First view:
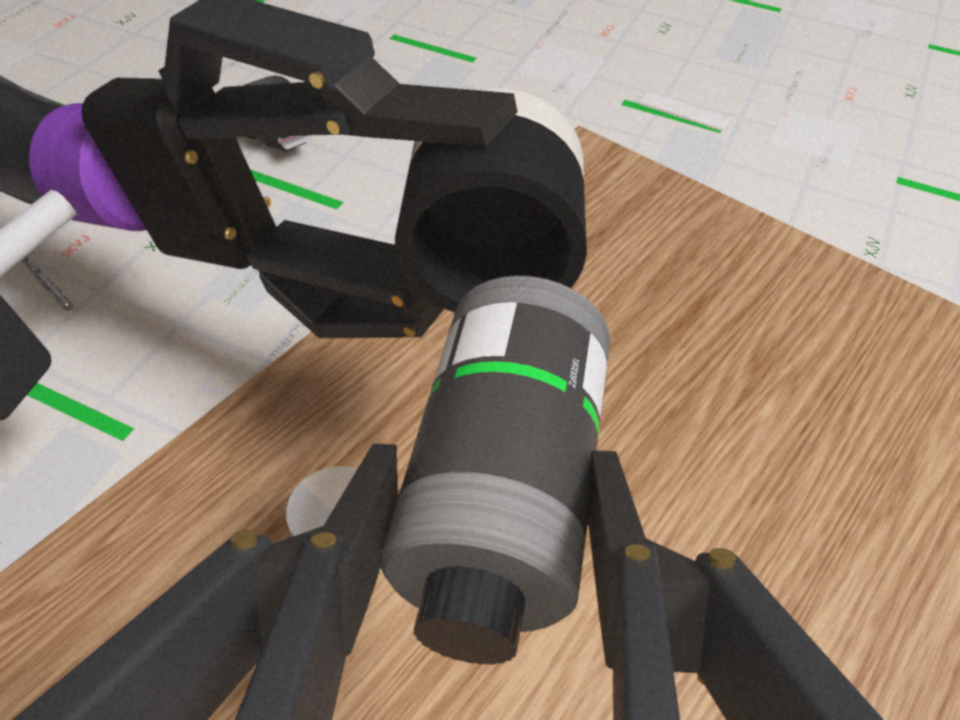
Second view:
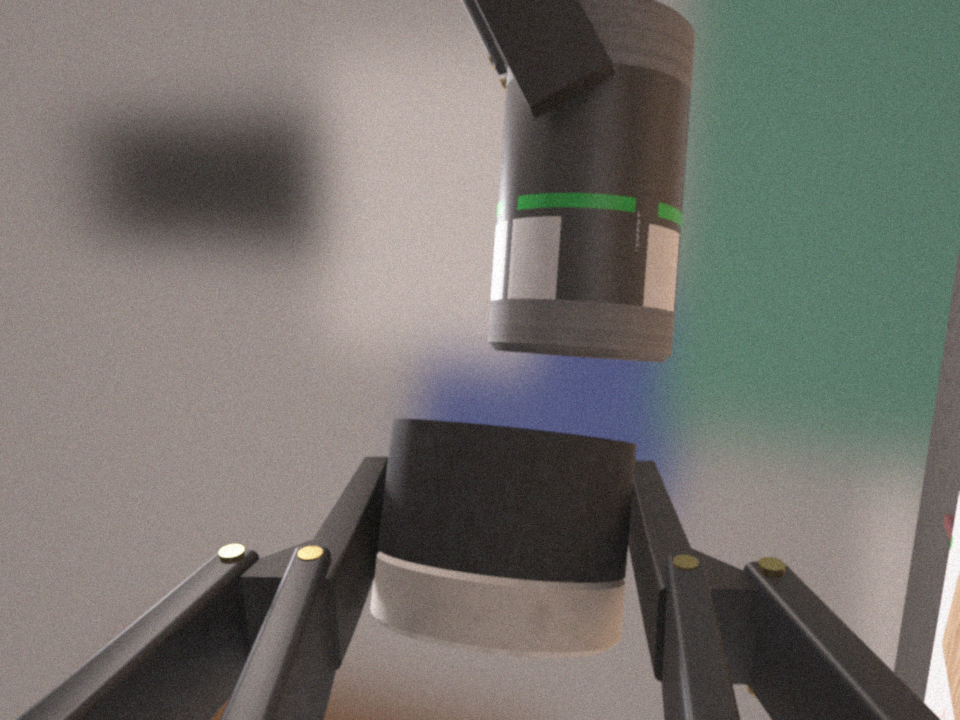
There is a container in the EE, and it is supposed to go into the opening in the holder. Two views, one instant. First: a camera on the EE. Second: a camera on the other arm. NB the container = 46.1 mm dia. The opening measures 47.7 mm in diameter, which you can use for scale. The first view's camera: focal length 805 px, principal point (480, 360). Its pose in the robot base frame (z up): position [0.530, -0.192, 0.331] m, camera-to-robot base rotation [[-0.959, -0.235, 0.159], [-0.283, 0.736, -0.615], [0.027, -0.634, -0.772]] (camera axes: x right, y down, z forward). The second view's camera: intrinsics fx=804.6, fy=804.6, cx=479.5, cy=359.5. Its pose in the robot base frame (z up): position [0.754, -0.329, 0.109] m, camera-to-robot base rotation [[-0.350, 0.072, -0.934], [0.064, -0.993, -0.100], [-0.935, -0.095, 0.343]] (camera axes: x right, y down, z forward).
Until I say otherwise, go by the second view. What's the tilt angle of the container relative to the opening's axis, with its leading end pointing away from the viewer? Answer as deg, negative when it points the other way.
+8
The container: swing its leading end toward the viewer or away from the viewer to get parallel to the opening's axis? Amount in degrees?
8 deg toward
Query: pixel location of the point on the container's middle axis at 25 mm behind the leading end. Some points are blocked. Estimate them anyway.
(585, 257)
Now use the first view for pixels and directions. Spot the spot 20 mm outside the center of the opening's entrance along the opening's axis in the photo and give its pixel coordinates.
(486, 298)
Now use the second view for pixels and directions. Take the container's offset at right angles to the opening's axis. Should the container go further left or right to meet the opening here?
left
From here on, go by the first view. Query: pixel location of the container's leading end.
(531, 330)
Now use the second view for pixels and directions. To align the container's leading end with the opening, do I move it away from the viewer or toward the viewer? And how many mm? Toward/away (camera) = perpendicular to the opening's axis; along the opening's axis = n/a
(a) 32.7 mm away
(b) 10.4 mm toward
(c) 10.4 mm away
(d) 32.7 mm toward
b
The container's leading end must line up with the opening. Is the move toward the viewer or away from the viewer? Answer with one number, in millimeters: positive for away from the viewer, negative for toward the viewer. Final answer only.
-10.4
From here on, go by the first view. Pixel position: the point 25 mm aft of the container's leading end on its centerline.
(517, 396)
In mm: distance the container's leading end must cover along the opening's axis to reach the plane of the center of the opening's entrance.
21.2 mm
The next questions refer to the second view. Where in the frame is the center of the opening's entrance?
(513, 432)
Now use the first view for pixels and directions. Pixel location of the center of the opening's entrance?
(490, 252)
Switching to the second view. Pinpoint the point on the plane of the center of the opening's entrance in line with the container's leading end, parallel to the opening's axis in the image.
(570, 440)
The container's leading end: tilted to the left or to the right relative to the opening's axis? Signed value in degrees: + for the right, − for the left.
+1
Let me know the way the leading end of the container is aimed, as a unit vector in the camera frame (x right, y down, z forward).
[-0.07, 1.00, 0.01]
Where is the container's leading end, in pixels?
(577, 356)
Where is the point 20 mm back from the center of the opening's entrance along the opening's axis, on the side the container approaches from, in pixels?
(522, 350)
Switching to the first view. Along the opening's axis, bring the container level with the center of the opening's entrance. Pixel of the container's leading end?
(532, 281)
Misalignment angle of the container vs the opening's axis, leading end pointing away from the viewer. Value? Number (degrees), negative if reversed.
-1
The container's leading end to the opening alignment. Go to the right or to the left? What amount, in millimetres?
13.4 mm left
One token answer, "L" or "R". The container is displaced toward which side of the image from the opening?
R
